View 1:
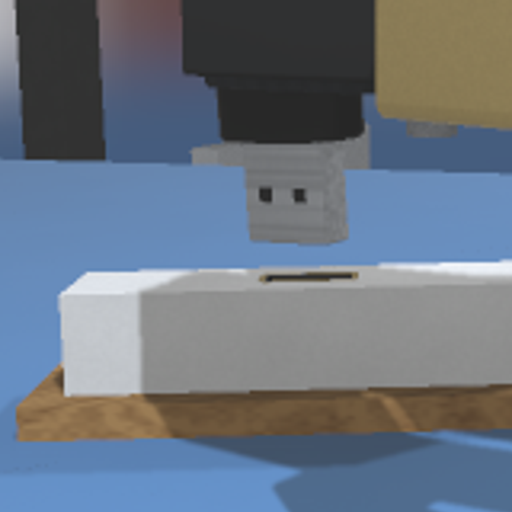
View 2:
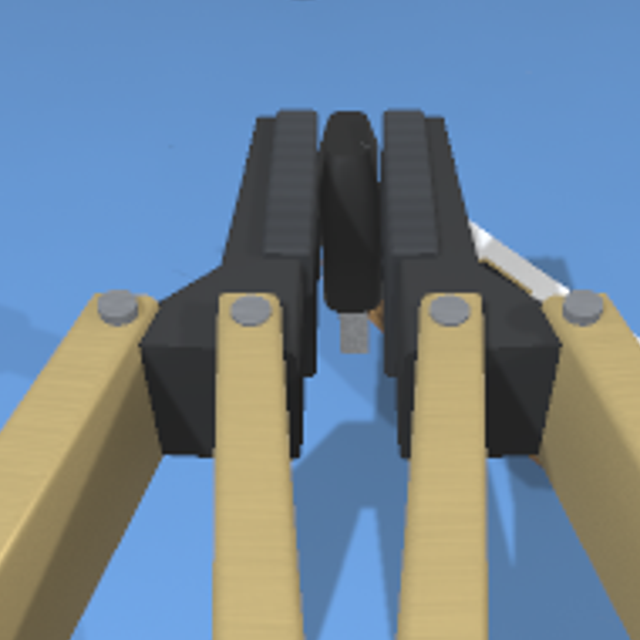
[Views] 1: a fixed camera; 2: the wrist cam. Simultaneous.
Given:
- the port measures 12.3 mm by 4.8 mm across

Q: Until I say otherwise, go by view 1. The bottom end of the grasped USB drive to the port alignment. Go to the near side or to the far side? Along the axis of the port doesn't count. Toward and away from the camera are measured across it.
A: Far side

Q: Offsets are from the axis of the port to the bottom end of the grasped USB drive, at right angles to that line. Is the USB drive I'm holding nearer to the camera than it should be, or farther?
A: It's nearer than it should be.

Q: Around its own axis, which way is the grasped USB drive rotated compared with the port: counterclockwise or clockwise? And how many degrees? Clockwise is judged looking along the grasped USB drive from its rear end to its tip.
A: Clockwise, 36.7 deg
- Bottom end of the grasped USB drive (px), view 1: (298, 240)
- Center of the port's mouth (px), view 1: (308, 277)
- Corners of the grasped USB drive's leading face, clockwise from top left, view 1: (248, 241), (273, 235), (350, 239), (325, 246)
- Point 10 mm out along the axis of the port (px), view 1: (306, 207)
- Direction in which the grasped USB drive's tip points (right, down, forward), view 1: [0.06, 0.99, 0.12]
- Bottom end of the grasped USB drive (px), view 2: (354, 329)
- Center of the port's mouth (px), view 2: (496, 281)
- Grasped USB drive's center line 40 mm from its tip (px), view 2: (347, 134)
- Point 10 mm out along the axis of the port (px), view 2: (500, 243)
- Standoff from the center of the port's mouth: 0.011 m
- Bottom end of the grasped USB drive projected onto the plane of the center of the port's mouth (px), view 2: (355, 370)
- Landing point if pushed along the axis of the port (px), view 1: (301, 330)

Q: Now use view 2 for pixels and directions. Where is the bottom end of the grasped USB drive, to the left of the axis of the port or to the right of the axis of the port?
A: Left

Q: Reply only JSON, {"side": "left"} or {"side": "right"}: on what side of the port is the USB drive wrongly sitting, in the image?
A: {"side": "left"}
